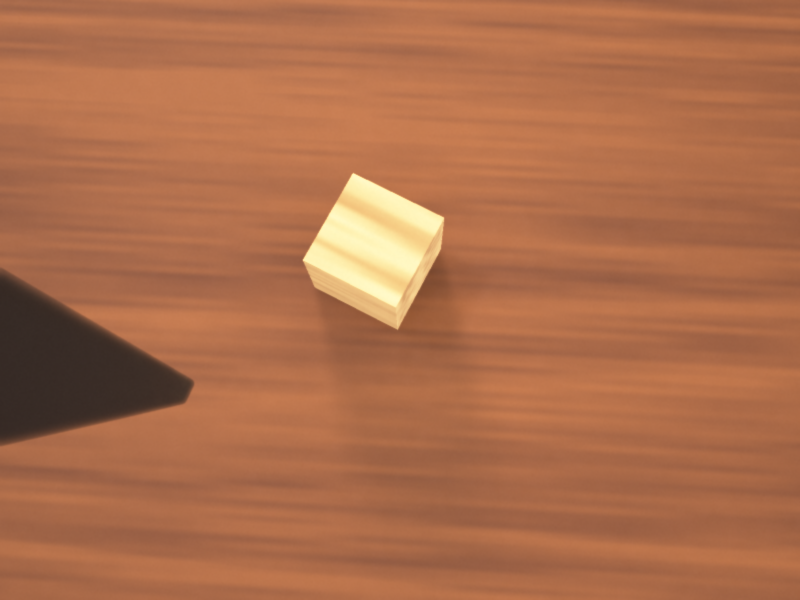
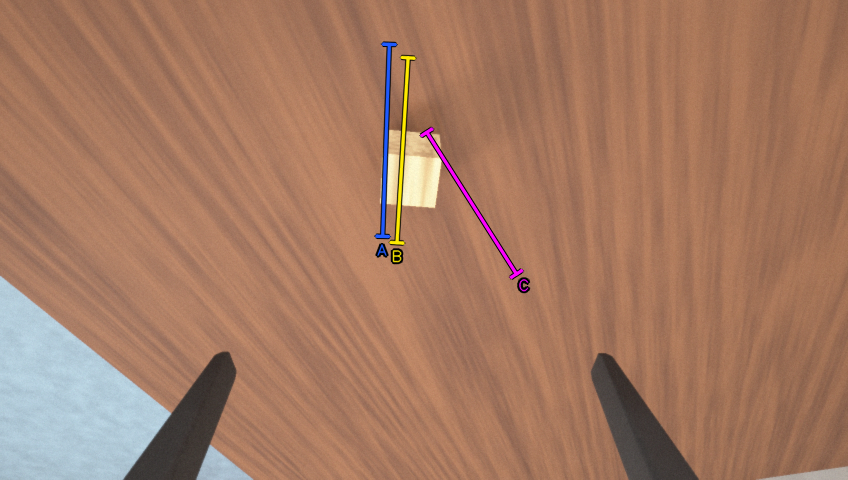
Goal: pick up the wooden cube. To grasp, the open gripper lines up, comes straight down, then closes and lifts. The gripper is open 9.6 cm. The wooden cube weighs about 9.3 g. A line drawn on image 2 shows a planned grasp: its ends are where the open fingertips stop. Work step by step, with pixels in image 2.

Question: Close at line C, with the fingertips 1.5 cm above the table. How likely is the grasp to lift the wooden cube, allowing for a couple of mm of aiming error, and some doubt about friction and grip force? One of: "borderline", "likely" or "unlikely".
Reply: Open fingertips: [426, 132] and [516, 274]
Way in: clear.
The fingers overlap it by 1.0 cm from their tips.
They only catch its edge, so the first finger pushes it aside.
Answer: unlikely
